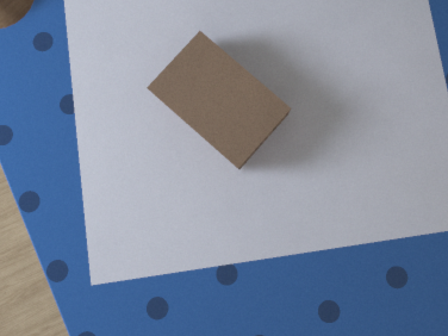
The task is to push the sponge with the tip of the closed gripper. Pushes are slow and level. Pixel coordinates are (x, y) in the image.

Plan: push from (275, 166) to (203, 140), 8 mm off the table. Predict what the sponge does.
It slides, and turns clockwise by about 25° (seen from above).
